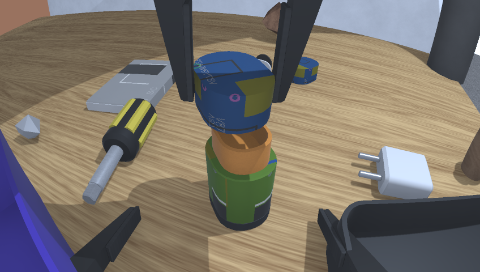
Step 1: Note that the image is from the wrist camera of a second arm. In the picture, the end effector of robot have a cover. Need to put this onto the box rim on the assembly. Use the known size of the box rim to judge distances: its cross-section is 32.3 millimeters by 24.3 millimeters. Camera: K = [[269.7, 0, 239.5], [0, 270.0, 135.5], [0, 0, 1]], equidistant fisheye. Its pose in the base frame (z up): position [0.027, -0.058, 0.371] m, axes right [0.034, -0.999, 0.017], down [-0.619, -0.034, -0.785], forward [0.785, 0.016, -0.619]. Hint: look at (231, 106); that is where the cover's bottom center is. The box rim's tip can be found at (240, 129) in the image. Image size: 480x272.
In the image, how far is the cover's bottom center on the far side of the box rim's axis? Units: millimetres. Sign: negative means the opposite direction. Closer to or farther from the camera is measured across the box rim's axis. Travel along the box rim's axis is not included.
4.2

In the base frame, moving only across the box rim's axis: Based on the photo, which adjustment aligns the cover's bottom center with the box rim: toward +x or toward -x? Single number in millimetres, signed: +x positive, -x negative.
-4.0

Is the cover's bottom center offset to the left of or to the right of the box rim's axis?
Left

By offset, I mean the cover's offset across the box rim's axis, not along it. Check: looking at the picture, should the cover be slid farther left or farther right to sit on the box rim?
Farther right

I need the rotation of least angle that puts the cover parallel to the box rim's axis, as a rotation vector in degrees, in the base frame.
[-2, 4, 0]

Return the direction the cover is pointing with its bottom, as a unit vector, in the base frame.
[0.08, 0.04, -1.00]

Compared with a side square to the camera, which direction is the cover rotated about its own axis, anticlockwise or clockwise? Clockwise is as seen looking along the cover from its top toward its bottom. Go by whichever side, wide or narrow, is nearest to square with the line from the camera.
Anticlockwise

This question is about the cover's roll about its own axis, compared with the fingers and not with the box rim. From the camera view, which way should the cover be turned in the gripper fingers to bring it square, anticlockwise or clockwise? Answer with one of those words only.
clockwise

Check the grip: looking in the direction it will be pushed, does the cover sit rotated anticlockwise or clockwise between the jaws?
It sits rotated anticlockwise between the jaws.

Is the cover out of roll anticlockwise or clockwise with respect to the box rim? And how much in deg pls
1° anticlockwise

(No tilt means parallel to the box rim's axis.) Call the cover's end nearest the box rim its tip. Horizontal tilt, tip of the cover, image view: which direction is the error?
Left

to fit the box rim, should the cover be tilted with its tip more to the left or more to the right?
right

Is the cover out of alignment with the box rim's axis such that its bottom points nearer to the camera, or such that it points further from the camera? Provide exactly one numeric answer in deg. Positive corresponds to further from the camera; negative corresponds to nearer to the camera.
5

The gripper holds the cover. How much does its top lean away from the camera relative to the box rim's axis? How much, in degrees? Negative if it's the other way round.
-5

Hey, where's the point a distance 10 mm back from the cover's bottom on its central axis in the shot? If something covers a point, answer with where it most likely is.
(232, 87)

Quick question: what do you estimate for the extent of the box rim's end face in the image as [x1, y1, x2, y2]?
[210, 109, 271, 152]

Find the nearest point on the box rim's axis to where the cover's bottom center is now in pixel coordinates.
(241, 111)

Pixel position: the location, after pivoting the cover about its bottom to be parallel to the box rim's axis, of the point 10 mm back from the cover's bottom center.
(231, 86)

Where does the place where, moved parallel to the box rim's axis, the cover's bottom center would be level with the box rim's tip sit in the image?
(231, 123)
